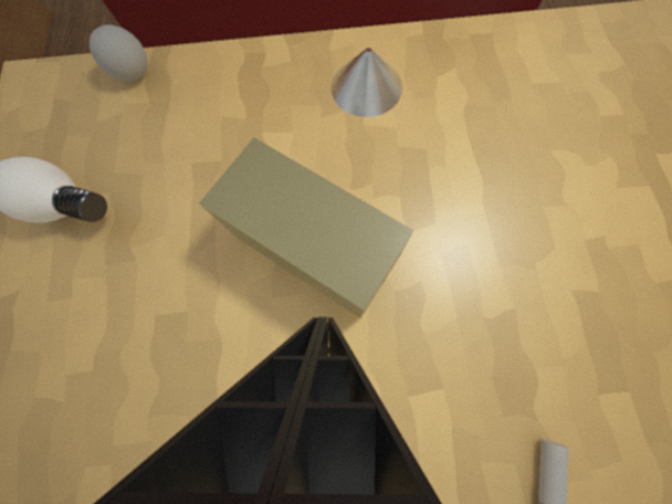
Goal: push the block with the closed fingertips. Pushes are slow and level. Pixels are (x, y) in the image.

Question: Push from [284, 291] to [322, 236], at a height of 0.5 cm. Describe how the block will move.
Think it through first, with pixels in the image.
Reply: In the image, it goes mostly up.
The center of mass is at [311, 234]. Projected to the push's height, it's at [315, 246].
The push's line passes through the center of mass.
Pushing up, through the center of mass, slides it with almost no turn.
Answer: It slides along with almost no turn.
